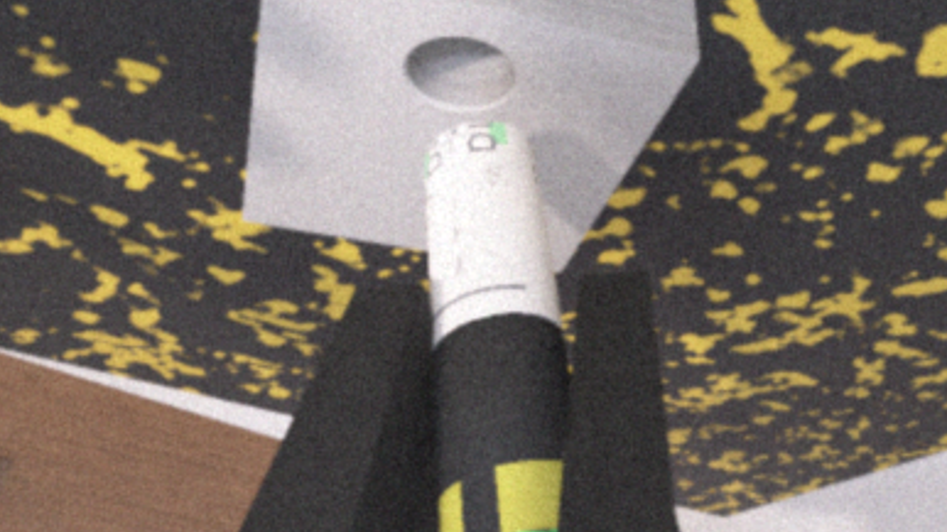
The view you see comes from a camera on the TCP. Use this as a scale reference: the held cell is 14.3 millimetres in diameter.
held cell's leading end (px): (480, 156)
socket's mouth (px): (461, 75)
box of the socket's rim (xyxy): [406, 39, 514, 109]
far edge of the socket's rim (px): (457, 108)
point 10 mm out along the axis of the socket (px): (452, 132)
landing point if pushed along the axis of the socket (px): (489, 86)
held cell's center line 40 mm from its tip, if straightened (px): (441, 473)
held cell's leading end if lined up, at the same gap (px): (450, 146)
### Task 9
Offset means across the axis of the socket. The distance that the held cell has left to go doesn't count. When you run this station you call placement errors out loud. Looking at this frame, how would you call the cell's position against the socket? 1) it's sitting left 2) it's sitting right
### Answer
2
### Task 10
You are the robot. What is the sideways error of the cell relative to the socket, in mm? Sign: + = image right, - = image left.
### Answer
+4.1 mm
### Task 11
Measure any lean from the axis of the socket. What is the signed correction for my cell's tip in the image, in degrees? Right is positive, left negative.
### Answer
9°
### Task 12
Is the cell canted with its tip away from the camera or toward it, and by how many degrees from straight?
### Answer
Tip away from the camera, 6°
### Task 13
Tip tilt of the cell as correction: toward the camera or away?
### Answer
As correction, the tip should be tilted 6° toward the camera.
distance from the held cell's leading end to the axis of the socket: 4.4 mm
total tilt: 11 deg
